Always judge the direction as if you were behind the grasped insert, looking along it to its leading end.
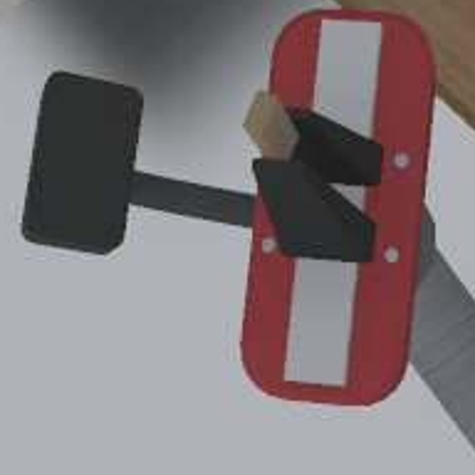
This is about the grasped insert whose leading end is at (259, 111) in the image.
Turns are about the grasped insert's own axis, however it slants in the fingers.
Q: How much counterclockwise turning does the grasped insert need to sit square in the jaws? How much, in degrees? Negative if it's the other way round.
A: -16

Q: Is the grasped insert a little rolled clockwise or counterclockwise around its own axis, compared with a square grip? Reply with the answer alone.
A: Counterclockwise

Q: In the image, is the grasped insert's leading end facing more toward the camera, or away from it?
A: Toward
